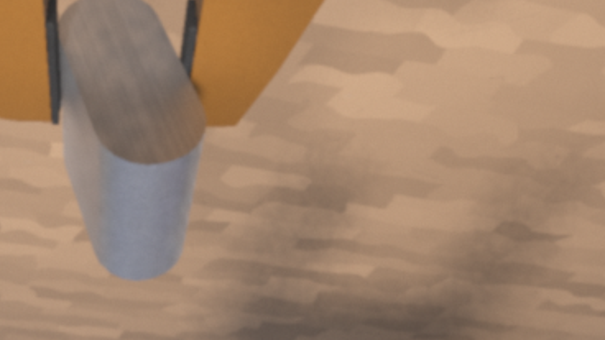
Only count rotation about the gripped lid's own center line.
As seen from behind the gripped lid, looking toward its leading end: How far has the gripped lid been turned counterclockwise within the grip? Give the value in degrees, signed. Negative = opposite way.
19
